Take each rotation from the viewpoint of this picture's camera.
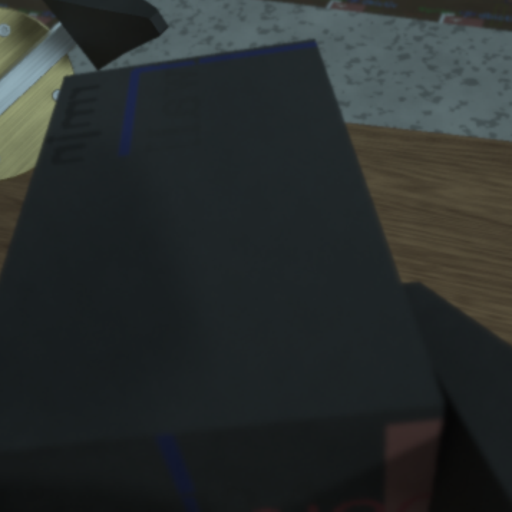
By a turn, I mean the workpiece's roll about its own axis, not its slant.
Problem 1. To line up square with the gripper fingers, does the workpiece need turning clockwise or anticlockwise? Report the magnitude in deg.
7 deg clockwise
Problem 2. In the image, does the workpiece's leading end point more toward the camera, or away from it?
away
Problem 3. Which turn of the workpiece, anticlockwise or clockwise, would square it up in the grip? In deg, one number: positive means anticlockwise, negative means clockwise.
-7
